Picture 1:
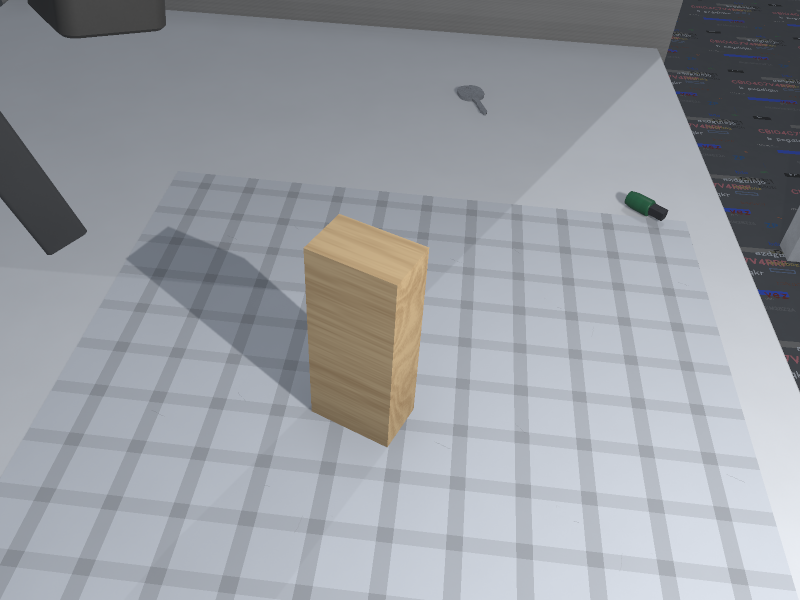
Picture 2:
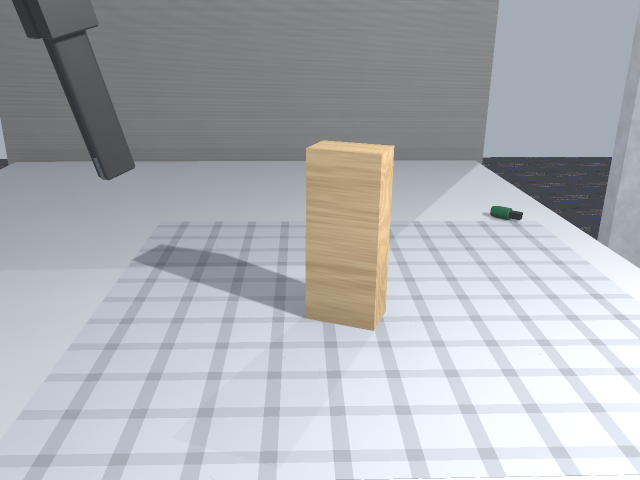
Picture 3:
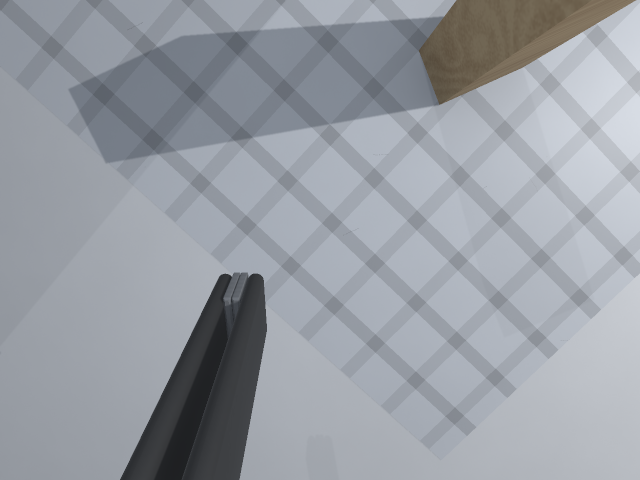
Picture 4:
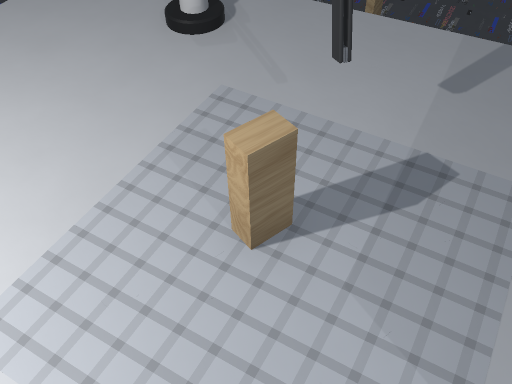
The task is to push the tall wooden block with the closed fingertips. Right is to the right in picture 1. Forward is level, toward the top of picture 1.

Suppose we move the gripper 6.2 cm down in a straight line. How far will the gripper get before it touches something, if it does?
All the way
